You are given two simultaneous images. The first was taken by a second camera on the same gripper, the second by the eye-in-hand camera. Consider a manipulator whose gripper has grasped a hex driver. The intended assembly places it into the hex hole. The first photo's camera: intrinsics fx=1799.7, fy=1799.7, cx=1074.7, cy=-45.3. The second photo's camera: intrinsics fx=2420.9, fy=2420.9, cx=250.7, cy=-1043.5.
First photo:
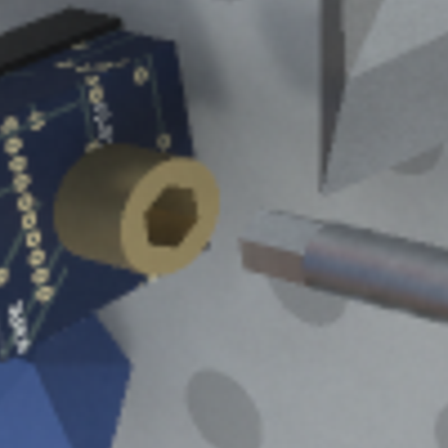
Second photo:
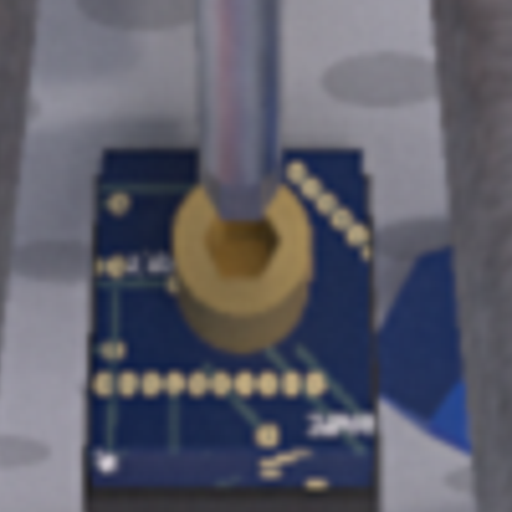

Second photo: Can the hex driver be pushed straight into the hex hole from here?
Yes. It's lined up and straight, so guide it straight in.
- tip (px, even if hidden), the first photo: [261, 239]
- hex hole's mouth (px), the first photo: [171, 216]
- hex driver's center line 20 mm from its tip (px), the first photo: [399, 274]
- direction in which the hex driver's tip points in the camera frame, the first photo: [-0.92, -0.14, 0.35]
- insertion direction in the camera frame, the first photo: [-0.92, -0.14, 0.36]
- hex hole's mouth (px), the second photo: [241, 240]
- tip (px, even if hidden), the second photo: [241, 185]
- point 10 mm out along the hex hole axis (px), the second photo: [241, 201]
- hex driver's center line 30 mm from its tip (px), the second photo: [240, 50]
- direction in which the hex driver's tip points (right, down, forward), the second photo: [0.00, 0.74, 0.67]
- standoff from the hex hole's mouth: 14 mm
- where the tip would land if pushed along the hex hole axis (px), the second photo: [241, 240]
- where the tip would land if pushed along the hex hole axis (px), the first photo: [171, 216]
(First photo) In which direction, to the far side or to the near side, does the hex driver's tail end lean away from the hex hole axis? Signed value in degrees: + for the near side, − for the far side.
0
